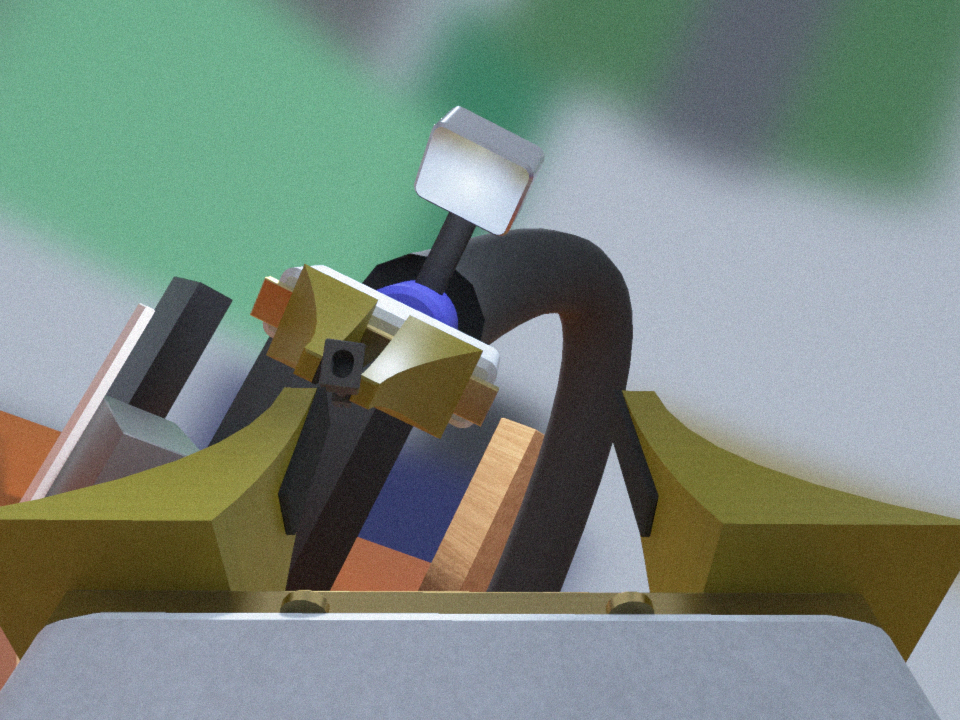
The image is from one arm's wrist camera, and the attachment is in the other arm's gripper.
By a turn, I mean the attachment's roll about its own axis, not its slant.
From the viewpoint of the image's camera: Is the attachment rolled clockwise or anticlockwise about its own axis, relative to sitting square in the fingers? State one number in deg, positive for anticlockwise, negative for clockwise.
19.0
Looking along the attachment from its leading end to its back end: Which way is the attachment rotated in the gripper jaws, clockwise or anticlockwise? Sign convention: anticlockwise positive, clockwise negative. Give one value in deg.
19.0
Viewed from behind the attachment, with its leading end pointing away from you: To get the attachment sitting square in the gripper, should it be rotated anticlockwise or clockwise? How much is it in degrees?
19.0° anticlockwise
